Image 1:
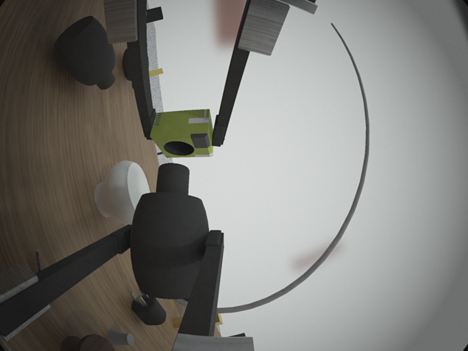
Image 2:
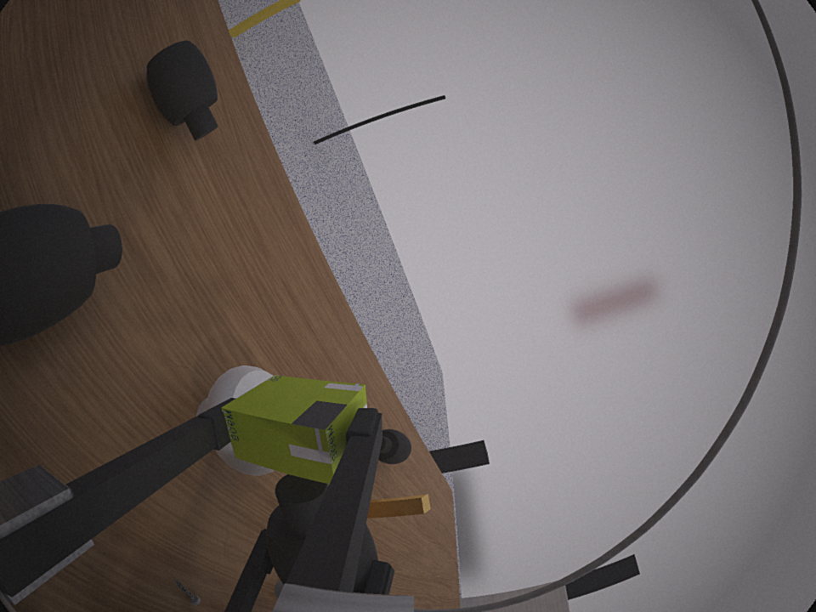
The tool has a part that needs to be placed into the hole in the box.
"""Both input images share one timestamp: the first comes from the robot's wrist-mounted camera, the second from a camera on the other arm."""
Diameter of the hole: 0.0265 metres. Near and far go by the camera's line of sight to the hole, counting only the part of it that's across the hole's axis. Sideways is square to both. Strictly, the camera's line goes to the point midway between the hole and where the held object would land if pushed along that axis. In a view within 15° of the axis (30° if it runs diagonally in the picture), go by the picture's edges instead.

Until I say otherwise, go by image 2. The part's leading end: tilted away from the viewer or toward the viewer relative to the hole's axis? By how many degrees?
0.7 deg away
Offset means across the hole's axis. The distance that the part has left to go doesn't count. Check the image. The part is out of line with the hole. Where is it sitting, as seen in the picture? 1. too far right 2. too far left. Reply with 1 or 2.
2
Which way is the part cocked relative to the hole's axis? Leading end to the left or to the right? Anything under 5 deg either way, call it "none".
none
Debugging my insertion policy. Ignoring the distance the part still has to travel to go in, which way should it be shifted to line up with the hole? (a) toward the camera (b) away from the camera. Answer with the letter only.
b
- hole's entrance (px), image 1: [178, 148]
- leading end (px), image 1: [174, 168]
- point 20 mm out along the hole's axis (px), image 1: [176, 171]
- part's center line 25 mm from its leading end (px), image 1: [171, 200]
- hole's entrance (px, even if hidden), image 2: [297, 449]
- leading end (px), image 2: [300, 485]
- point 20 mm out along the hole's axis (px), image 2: [305, 483]
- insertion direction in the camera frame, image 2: [-0.03, -0.99, -0.16]
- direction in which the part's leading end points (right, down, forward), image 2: [-0.05, -0.99, -0.15]
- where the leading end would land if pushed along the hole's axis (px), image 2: [292, 452]
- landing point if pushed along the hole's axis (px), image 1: [177, 147]
